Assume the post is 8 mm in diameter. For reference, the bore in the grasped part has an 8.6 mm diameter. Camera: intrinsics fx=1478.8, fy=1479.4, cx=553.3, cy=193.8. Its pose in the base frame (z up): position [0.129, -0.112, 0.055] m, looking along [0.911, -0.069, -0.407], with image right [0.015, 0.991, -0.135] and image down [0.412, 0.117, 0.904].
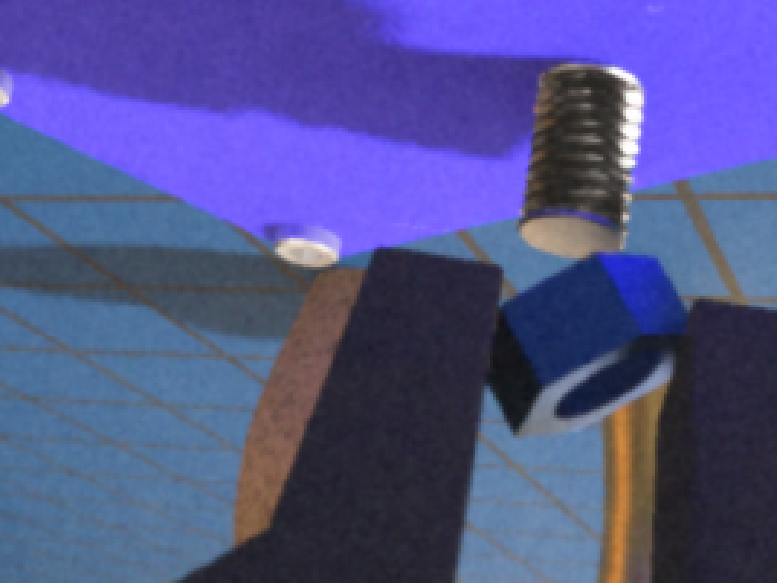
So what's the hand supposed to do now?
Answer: Tilt the grasped part's tail end 34 deg left and 5 deg to the far side, pivoting on its leading end. Shift the grasped part 2.3 mm to the near side. Then guide it straight on.
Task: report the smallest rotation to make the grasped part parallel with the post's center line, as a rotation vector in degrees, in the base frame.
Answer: [35, 2, 0]
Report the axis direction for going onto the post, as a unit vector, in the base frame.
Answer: [0.00, 0.00, -1.00]
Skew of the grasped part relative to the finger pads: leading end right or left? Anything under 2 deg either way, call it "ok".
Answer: left
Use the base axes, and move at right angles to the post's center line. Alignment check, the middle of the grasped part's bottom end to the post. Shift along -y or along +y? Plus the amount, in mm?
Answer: 0.0 mm
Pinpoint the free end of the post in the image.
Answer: (570, 238)
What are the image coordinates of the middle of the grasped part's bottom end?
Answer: (563, 304)
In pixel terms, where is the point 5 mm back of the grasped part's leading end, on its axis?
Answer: (596, 363)
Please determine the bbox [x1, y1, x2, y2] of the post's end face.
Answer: [517, 216, 624, 259]
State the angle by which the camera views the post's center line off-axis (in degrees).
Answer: 68
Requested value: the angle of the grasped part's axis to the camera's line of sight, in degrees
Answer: 70
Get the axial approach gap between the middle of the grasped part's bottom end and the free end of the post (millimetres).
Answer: 4.1
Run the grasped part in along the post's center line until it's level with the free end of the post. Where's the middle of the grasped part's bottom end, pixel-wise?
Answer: (571, 250)
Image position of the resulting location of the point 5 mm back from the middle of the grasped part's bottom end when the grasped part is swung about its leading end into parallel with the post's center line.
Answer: (554, 371)
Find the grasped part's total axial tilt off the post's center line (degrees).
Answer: 35
